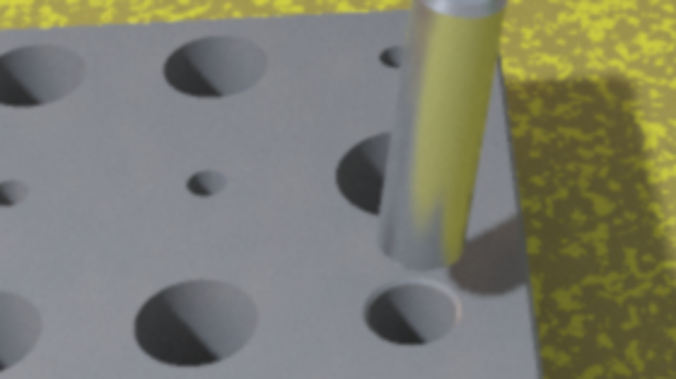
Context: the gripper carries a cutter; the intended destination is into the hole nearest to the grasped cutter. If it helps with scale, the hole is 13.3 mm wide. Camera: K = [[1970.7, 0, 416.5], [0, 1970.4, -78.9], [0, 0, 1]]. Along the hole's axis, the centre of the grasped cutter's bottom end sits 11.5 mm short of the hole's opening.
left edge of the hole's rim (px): [367, 312]
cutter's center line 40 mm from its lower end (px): [456, 18]
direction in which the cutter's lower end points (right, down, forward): [-0.13, 0.87, 0.49]
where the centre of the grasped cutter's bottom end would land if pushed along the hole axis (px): [421, 306]

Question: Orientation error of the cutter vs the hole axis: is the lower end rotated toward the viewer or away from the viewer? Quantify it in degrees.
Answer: toward, 3 deg

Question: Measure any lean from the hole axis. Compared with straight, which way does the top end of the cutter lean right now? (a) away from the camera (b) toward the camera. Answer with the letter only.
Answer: a
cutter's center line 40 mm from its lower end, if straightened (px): [410, 24]
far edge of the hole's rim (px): [410, 280]
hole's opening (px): [412, 310]
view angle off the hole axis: 47 deg
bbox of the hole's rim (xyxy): [368, 280, 456, 342]
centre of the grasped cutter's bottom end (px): [419, 248]

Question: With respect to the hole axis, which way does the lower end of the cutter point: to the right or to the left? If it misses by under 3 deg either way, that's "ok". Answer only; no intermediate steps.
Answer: left

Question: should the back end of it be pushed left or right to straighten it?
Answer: left
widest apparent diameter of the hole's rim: 89 px
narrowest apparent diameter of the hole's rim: 62 px
